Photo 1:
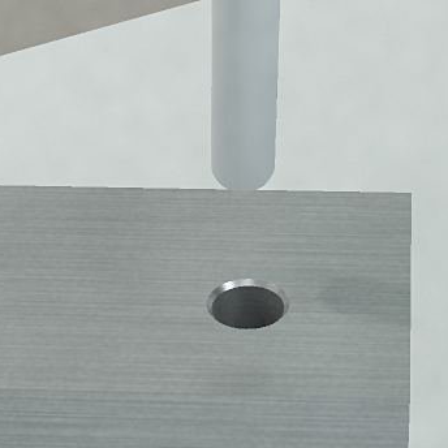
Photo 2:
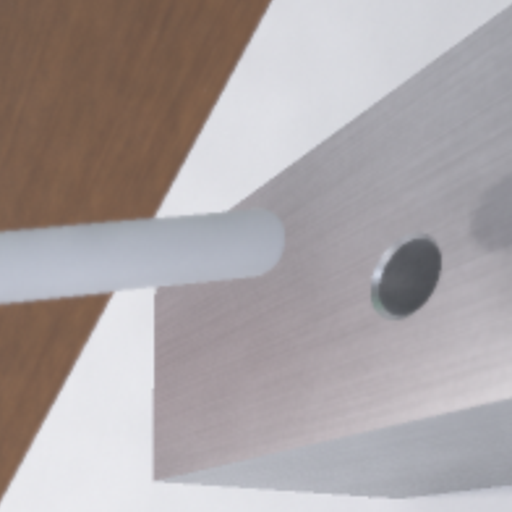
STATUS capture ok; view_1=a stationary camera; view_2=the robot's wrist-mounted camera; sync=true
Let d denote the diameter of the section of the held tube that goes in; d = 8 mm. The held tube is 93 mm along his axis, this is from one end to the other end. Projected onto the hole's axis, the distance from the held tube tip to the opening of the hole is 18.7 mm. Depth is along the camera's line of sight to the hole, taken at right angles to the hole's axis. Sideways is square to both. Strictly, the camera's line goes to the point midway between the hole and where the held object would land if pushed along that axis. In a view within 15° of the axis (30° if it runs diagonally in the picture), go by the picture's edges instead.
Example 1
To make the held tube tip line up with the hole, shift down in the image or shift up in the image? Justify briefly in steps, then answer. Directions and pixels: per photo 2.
Leading end at [263, 242], hole at [404, 277]
Gap along the axis ≈ 18.7 mm
Pushed straight in, it lands at [399, 257]
Its miss has a component of 19.8 px up in the image
Scale that way ≈ 8.7 px/mm
Offset = 19.8 / 8.7 = 2.3 mm
So: down
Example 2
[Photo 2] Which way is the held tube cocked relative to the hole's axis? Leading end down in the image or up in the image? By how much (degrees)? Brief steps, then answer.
Leading end at [263, 242]
30 mm back along its center line: [39, 264]
If it were straight, that would be at [32, 217]
The difference has a component of 45.8 px down in the image
At about 8.98 px/mm, that's 45.8 / 8.98 = 5.1 mm
Its tail end leans asin(5.1 / 30) = 10° that way, so its leading end points up in the image
So: 10° up
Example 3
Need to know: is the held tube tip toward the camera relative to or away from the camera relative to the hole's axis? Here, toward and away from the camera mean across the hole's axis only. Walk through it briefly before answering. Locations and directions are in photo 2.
Photo 2: leading end at [263, 242], hole at [404, 277]
Photo 1: leading end at [242, 171], hole at [247, 303]
Let g be the gap along the axis, d the offset away from photo 2's camera, and s the offset downward in photo 2
s ≈ -2.3 mm
In photo 2 it looks 15.5 mm out along the axis: 0.76 g + 0.65 d + 0.01 s = 15.5
In photo 1 it looks -0.4 mm across the axis (right is positive): -0.87 d - 0.49 s = -0.4
Solving: g = 18.9 mm, d = 1.8 mm
So: away
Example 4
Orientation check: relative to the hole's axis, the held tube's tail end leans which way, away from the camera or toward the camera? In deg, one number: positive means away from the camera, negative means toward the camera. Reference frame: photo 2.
-7
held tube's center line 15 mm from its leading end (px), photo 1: [244, 86]
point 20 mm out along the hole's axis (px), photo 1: [246, 175]
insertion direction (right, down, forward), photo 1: [0.04, 0.79, 0.61]
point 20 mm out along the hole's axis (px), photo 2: [257, 261]
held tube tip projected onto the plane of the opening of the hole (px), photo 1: [244, 290]
